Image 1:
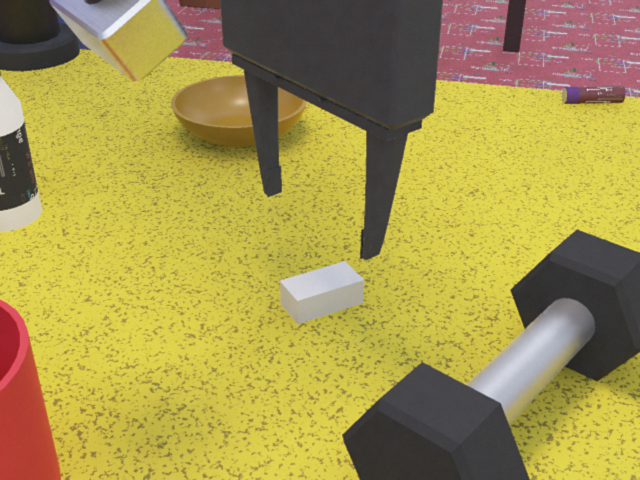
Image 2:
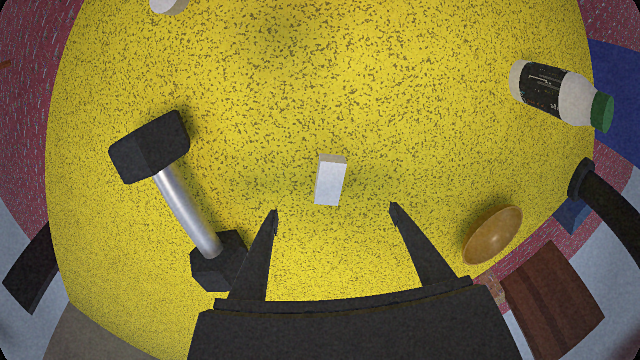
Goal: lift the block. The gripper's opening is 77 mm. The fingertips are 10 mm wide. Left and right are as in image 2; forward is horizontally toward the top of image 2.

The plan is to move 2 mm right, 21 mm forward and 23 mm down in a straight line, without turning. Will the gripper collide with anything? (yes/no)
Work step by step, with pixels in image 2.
Path of the gripper's tip: (334, 211) to (334, 167)
Height above the table: 53 mm to 29 mm
Nothing is in the way.
Answer: no
